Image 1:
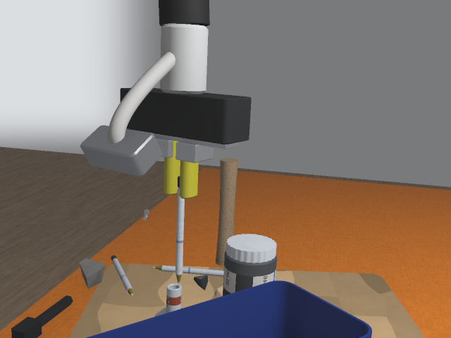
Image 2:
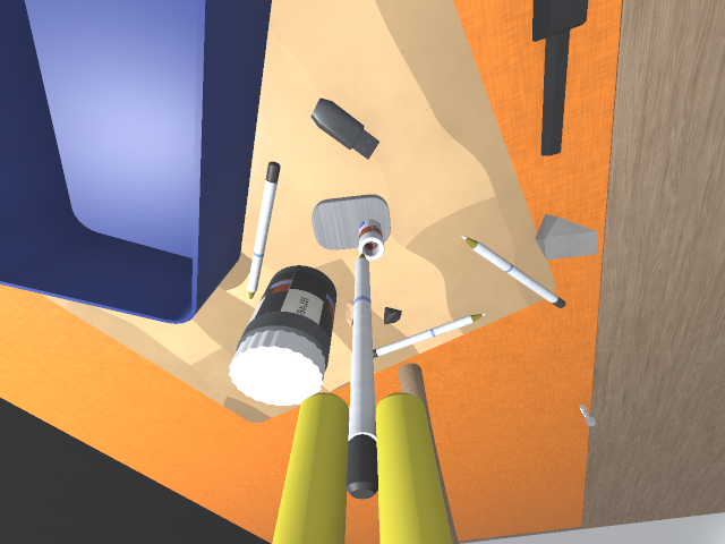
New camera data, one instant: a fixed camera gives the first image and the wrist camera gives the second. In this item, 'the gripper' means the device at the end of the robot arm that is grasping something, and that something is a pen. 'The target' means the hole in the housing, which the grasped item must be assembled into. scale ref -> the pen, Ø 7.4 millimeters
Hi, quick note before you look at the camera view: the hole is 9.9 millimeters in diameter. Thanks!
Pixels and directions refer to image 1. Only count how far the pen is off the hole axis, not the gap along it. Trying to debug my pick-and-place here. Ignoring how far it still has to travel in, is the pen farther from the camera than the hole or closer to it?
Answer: Closer
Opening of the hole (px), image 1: [174, 286]
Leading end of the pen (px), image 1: [178, 284]
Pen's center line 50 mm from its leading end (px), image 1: [179, 239]
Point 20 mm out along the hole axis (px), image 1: [174, 268]
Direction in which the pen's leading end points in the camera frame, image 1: [-0.04, 0.98, 0.22]
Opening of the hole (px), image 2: [371, 249]
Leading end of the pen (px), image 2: [362, 252]
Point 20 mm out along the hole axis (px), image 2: [372, 266]
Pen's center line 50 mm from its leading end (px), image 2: [362, 306]
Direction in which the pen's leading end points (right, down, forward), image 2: [0.00, -0.53, 0.85]
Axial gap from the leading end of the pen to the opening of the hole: 3.6 mm
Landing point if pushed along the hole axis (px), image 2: [362, 250]
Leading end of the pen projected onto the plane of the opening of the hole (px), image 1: [178, 287]
